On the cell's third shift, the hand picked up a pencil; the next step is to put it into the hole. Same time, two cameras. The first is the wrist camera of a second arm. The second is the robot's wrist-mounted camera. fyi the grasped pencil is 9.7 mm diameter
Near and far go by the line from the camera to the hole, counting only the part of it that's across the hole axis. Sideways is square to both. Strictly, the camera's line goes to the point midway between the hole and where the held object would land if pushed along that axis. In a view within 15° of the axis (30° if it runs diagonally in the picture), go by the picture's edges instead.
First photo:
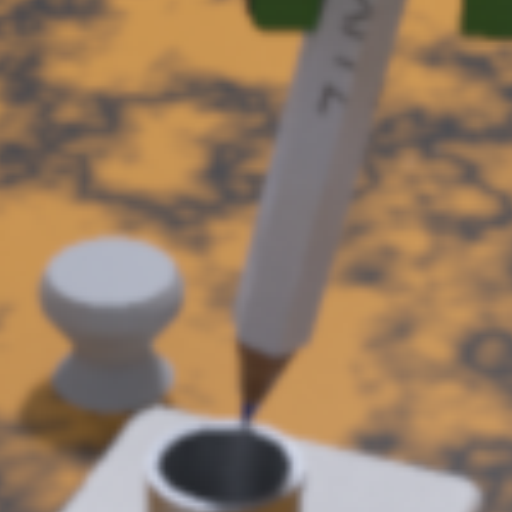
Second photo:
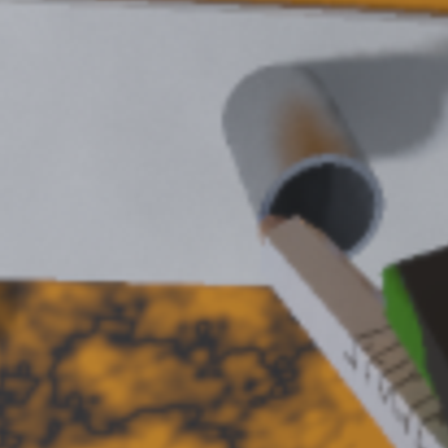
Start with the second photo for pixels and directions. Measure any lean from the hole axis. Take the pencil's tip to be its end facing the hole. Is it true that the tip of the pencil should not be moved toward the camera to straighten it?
No
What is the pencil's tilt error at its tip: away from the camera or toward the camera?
The tip is off by 10° away from the camera.
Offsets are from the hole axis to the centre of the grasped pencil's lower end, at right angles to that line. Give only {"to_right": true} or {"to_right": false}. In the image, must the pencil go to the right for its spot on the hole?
{"to_right": true}
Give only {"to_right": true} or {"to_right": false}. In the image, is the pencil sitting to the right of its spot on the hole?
{"to_right": false}
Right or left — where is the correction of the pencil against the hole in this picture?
Right
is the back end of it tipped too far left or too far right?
right
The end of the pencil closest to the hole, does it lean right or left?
It leans left.
